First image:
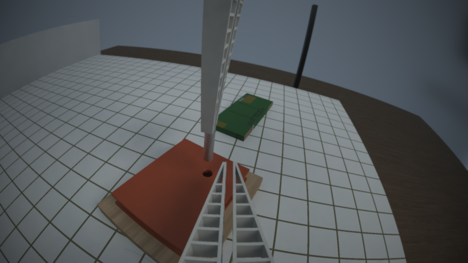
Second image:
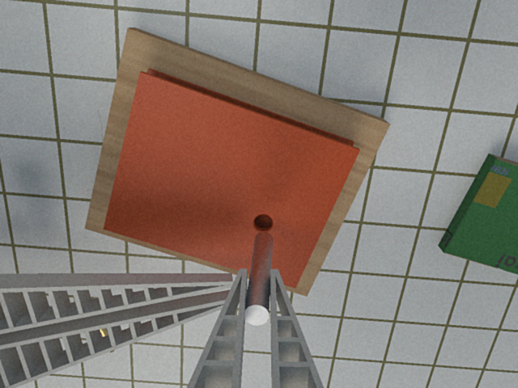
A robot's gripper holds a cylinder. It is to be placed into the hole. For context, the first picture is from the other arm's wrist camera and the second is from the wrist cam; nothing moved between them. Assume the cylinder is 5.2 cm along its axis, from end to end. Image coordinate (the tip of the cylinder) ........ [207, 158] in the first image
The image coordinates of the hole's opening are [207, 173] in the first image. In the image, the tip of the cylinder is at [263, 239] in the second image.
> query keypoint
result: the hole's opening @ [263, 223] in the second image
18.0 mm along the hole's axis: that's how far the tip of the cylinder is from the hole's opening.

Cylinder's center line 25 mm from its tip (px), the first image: [209, 135]
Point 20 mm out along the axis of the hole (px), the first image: [208, 157]
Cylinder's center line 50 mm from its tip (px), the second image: [256, 310]
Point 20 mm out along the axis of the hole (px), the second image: [263, 243]
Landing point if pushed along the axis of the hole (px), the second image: [263, 221]
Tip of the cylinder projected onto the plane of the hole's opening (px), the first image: [206, 172]

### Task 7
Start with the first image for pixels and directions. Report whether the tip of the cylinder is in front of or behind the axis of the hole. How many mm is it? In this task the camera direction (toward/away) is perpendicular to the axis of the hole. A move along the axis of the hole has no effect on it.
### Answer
0 mm

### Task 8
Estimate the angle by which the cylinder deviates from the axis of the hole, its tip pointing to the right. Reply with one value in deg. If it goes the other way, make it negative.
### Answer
1

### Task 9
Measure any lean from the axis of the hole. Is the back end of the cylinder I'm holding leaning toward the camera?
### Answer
Yes.

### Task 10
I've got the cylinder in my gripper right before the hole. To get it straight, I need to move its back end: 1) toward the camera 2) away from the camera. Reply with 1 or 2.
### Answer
2
